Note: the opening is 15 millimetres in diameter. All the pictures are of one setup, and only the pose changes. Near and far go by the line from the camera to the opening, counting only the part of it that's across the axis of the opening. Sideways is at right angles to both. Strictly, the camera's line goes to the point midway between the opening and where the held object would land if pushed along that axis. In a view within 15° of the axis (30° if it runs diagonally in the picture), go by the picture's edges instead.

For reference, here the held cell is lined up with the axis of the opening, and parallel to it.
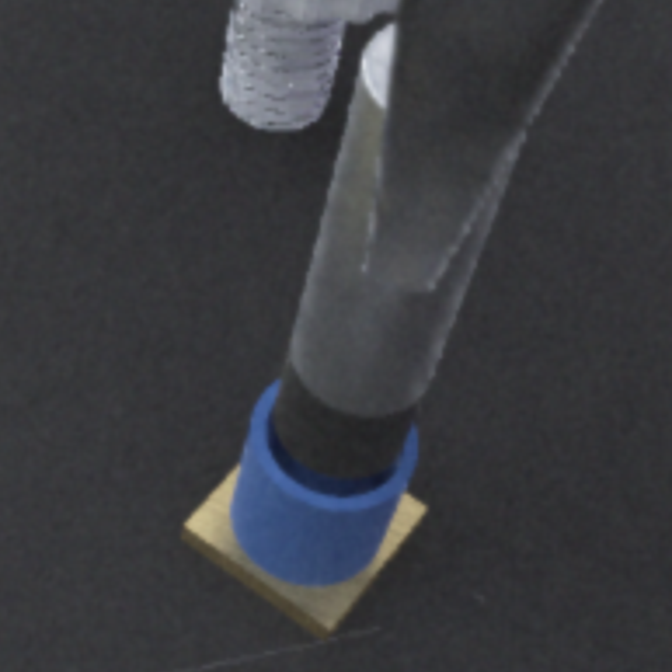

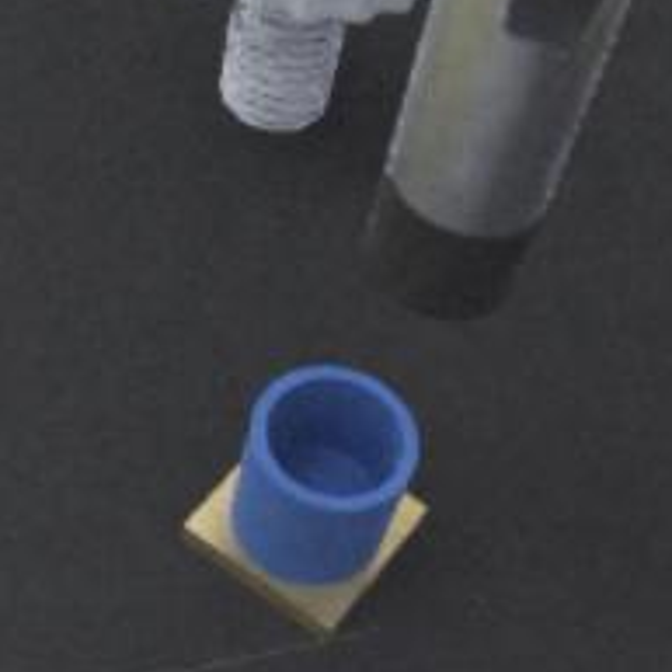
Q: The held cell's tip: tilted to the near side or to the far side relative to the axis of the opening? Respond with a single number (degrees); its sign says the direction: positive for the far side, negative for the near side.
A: 0
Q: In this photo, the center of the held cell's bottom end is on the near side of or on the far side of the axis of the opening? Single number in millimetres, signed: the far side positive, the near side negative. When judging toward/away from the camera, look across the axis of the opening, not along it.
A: 1.9
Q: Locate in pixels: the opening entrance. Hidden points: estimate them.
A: (335, 436)

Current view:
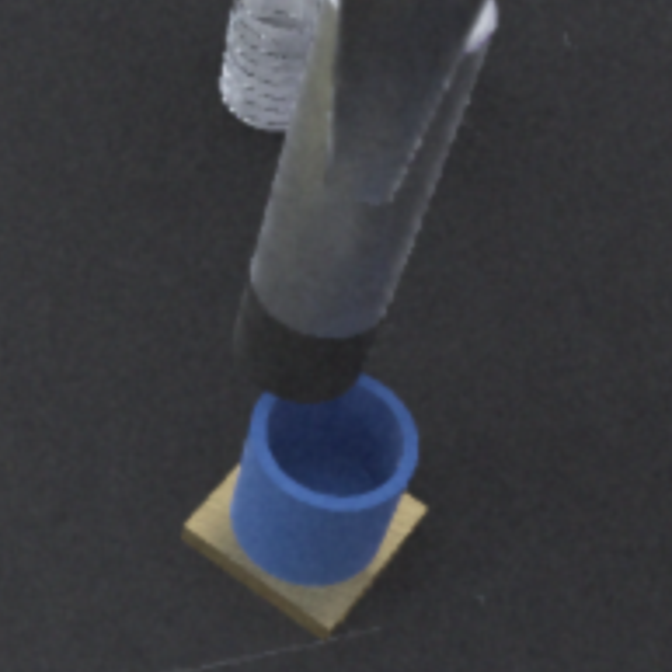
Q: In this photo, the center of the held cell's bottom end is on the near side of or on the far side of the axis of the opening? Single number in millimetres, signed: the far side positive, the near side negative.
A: 6.0
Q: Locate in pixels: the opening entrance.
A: (335, 436)

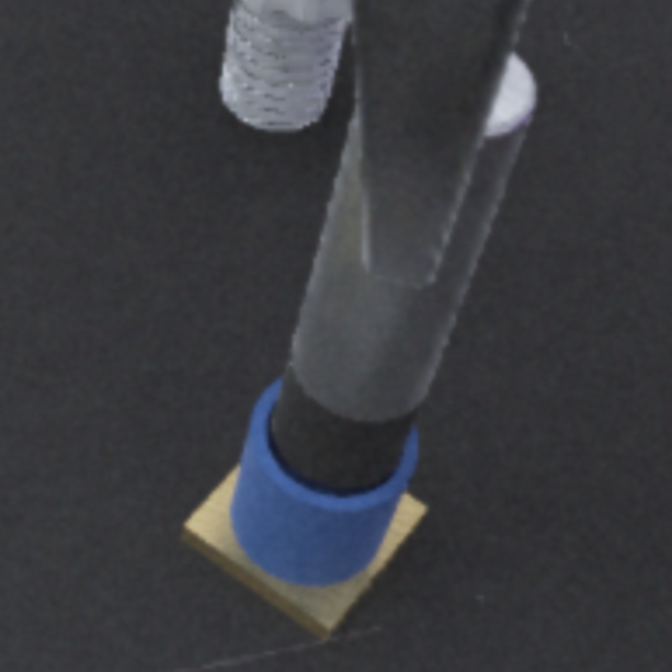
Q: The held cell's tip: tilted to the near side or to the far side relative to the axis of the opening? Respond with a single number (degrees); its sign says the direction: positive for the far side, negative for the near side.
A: -3
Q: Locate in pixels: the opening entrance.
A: (335, 436)

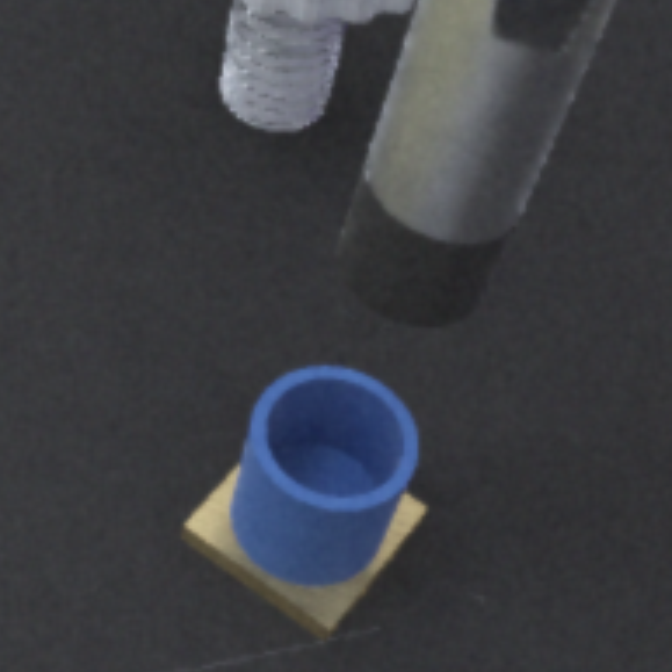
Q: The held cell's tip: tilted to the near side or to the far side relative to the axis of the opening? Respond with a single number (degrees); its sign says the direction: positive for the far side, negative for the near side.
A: -2
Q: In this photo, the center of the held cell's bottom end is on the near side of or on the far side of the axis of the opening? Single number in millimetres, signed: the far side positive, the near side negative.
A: 1.8
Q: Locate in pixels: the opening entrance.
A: (335, 436)

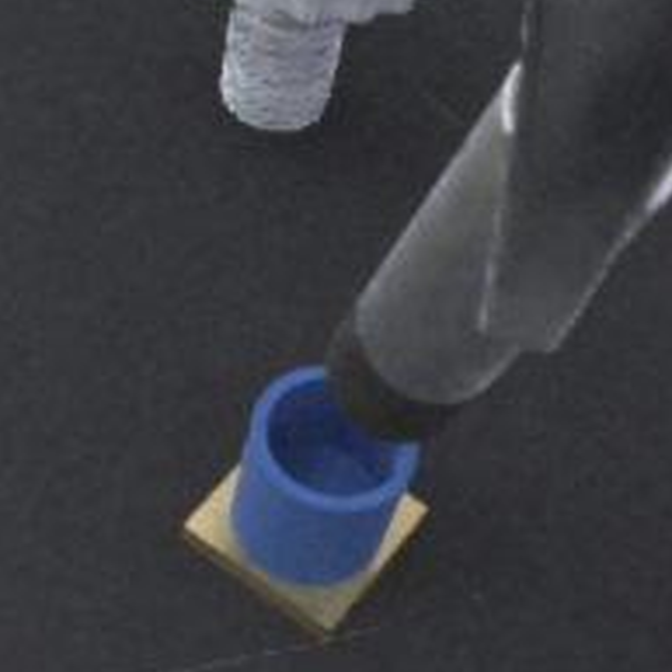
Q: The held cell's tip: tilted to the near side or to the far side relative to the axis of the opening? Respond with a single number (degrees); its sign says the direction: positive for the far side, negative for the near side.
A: 12
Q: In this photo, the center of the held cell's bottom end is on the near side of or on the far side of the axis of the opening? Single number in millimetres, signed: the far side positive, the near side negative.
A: -0.3
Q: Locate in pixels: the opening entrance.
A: (335, 436)

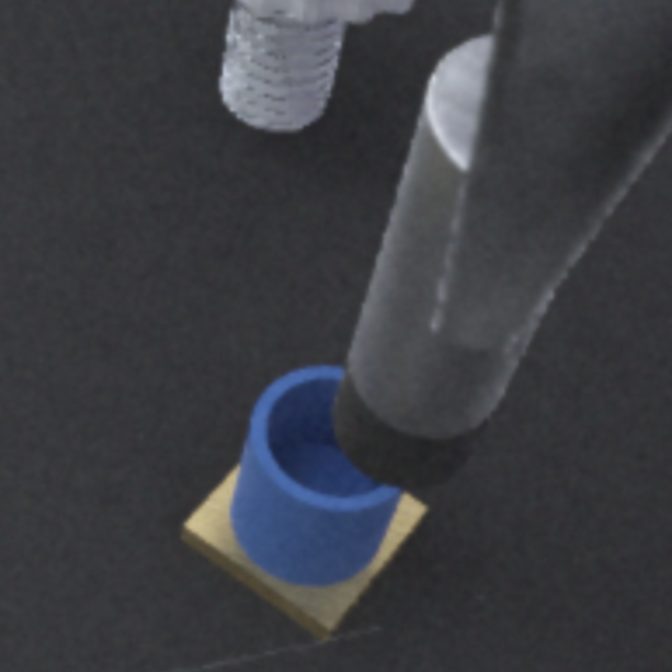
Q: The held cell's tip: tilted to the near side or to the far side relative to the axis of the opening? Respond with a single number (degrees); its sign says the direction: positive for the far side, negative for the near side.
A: 8
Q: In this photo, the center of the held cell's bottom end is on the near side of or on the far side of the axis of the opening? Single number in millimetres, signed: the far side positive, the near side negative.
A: -4.9
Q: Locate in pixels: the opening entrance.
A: (335, 436)

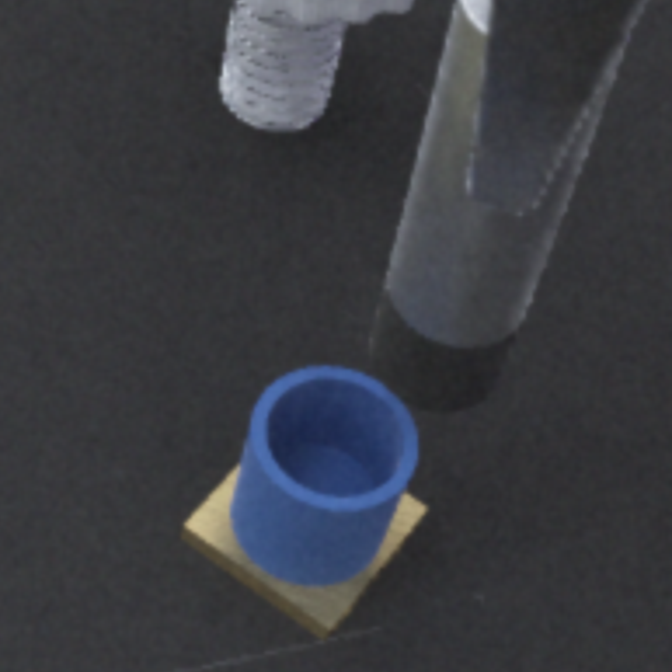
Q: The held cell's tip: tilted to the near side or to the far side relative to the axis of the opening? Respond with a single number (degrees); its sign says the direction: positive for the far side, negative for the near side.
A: 2
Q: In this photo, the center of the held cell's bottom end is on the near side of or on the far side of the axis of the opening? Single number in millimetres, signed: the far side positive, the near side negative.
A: 8.5
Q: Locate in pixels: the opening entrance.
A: (335, 436)
